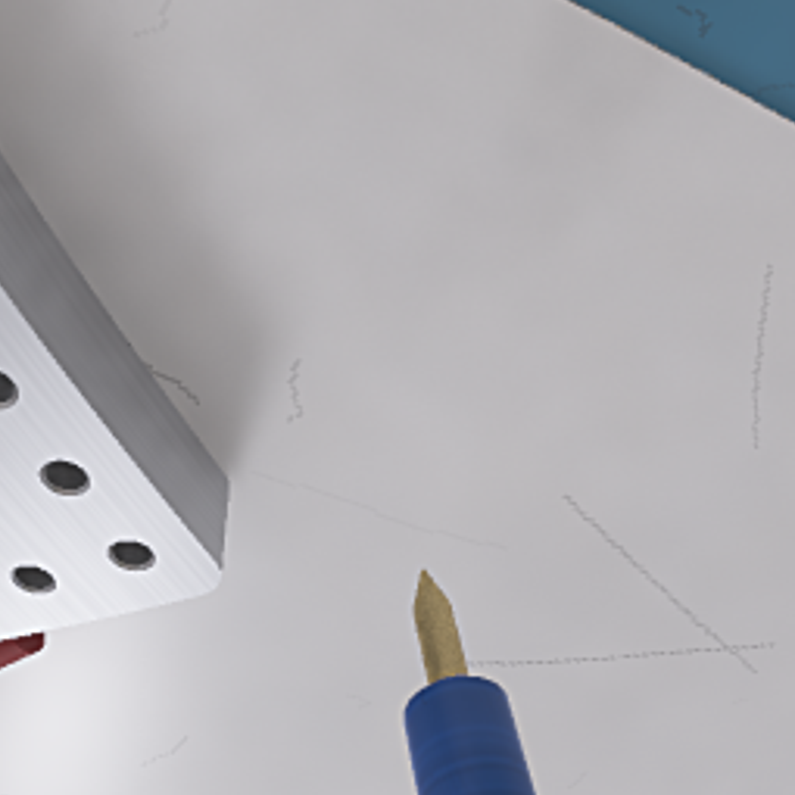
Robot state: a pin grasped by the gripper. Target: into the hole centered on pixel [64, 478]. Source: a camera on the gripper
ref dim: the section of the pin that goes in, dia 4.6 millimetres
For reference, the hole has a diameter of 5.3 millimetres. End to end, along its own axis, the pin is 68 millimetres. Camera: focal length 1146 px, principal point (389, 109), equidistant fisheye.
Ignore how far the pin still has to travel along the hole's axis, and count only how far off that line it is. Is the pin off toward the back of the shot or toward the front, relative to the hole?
Toward the back
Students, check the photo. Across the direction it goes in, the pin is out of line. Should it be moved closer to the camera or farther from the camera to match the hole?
Closer
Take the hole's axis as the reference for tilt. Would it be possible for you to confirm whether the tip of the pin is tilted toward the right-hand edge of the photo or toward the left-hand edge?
It is tilted toward the left-hand edge.
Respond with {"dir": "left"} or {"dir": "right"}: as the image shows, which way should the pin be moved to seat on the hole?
{"dir": "left"}
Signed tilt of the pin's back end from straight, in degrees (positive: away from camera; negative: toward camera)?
-11°
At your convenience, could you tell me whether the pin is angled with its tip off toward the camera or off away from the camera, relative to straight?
Away
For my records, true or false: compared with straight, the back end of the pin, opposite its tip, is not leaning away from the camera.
True
